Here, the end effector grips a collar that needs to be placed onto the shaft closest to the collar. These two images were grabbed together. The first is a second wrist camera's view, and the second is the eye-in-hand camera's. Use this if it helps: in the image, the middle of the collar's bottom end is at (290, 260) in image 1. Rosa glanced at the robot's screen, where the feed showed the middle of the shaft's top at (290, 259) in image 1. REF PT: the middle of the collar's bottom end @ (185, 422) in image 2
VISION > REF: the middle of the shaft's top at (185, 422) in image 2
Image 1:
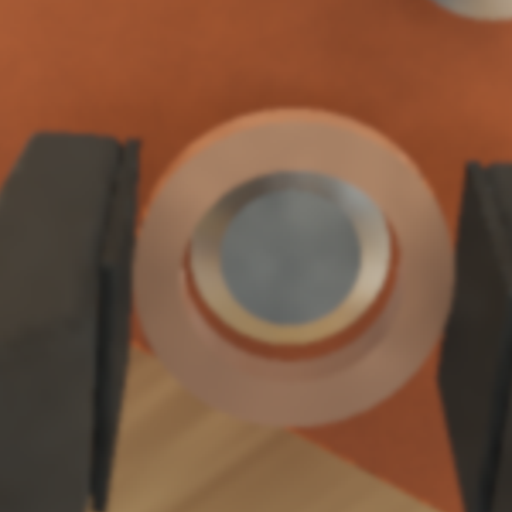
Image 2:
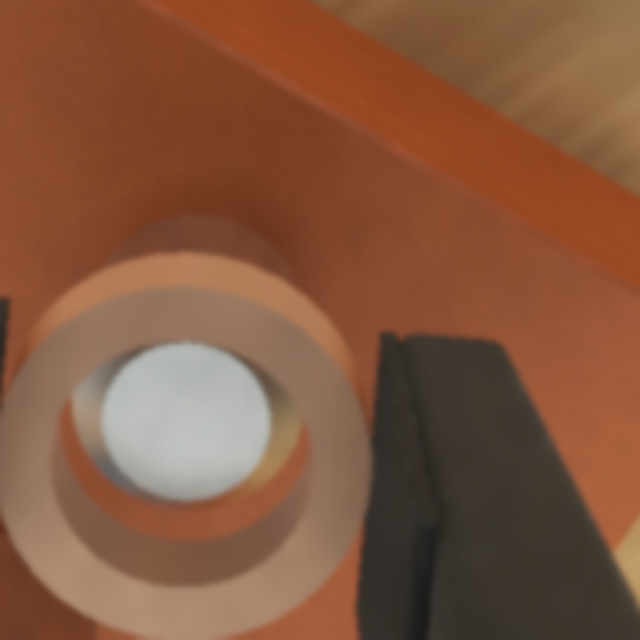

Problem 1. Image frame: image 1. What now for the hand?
It's lined up and straight, so slide it straight on.

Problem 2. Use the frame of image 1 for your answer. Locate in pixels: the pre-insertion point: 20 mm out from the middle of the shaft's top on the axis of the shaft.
(303, 363)

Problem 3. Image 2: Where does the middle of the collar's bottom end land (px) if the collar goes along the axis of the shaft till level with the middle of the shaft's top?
(186, 421)

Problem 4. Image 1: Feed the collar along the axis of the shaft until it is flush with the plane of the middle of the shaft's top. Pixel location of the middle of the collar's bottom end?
(290, 259)
